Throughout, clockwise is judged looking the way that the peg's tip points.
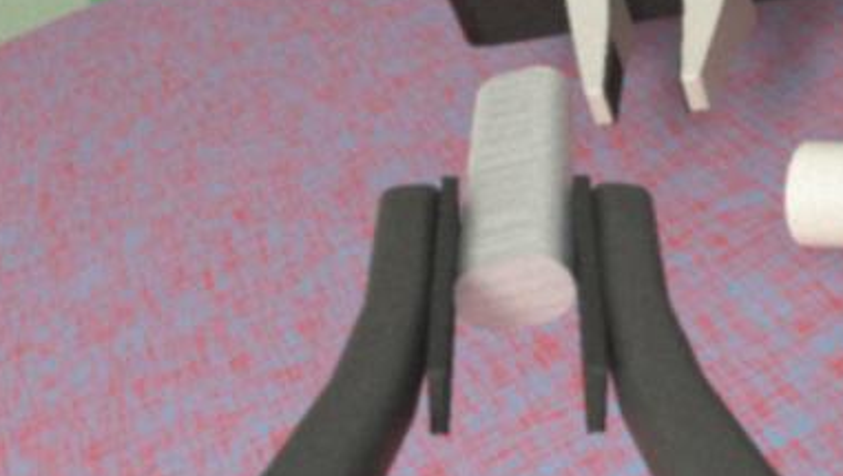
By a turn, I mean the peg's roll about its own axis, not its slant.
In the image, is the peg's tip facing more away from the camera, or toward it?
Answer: away

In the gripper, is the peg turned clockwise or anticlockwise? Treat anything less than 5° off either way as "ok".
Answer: anticlockwise
